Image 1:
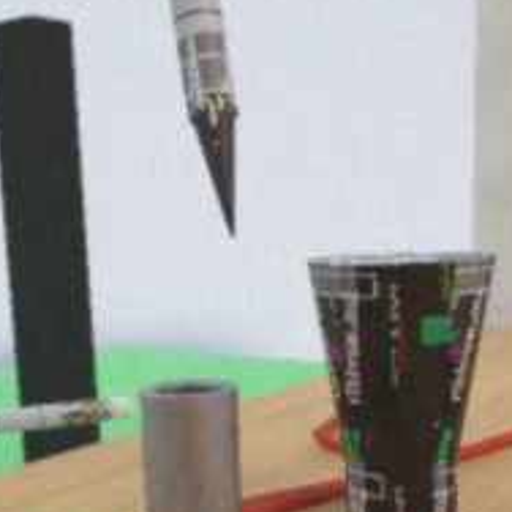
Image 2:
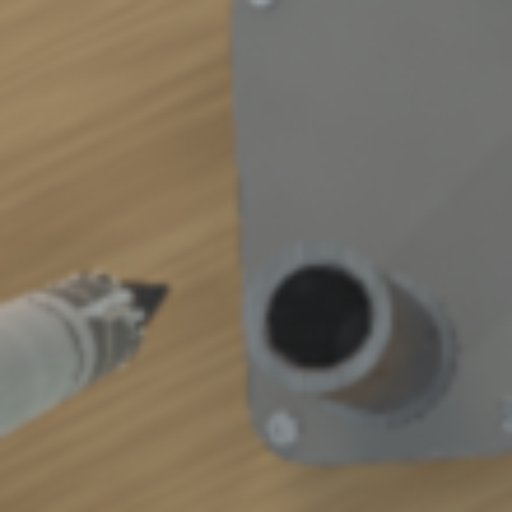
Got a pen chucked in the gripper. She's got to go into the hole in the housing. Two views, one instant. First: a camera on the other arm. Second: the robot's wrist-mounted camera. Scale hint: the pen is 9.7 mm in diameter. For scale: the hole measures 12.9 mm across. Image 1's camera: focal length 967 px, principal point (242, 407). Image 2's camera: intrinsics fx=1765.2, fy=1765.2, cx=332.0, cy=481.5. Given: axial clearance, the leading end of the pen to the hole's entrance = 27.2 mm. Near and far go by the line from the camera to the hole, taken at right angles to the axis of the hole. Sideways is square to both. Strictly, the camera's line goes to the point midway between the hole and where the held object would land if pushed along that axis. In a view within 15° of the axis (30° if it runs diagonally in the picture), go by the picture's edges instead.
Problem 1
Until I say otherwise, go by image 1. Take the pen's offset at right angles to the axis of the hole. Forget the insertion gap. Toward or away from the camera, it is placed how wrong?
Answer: Too far away from the camera
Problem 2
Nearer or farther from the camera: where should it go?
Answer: nearer
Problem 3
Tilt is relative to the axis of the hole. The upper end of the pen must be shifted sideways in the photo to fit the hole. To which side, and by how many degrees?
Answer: Right, 6.6°
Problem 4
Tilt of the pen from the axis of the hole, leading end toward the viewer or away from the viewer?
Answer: Toward
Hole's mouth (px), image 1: (188, 387)
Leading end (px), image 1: (233, 237)
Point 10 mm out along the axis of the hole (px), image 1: (185, 334)
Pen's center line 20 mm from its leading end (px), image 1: (216, 131)
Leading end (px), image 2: (165, 289)
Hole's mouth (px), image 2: (316, 316)
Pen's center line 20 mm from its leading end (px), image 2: (105, 318)
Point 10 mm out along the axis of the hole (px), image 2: (298, 307)
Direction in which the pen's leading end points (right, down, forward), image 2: [0.20, -0.24, 0.95]
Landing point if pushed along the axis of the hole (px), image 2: (230, 317)
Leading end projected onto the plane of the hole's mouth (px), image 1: (238, 381)
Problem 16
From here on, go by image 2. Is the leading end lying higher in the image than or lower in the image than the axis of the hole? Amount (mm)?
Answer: Lower, 4.6 mm
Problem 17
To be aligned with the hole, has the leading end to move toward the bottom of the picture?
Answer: No
